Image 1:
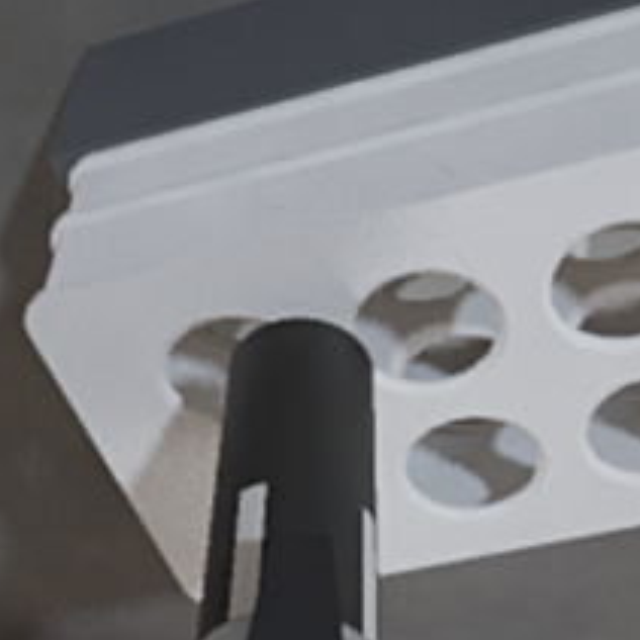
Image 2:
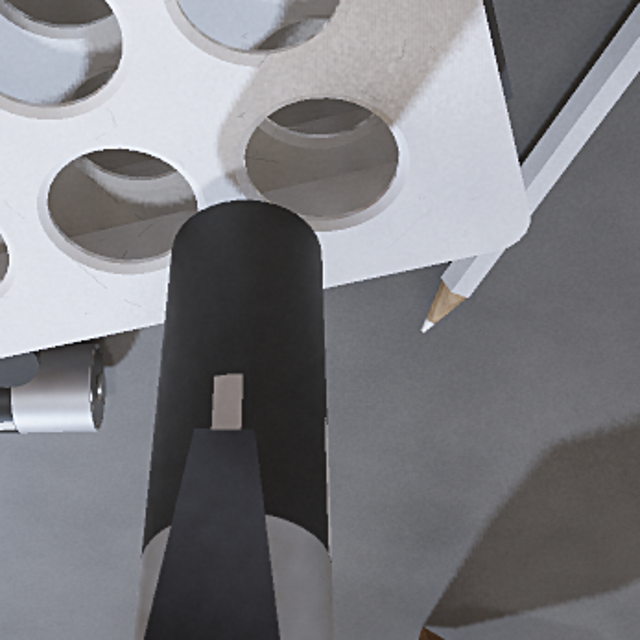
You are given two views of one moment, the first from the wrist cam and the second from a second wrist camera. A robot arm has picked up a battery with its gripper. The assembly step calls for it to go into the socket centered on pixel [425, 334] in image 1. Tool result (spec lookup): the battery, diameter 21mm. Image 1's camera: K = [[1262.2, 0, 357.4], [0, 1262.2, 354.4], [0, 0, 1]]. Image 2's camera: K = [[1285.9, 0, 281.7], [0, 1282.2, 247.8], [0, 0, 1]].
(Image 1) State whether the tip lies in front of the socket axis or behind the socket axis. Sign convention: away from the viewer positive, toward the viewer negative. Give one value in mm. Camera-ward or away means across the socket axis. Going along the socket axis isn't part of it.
-0.5
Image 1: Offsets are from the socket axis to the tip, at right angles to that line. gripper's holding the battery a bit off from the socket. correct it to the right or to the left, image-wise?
to the right
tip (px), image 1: [301, 373]
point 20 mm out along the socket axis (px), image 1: [431, 427]
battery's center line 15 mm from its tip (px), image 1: [297, 446]
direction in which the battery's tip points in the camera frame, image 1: [0.00, -0.64, 0.77]
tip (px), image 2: [246, 255]
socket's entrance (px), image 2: [122, 212]
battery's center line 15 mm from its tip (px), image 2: [244, 332]
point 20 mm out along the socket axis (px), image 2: [108, 308]
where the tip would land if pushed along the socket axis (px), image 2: [248, 214]
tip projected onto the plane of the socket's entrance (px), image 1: [303, 333]
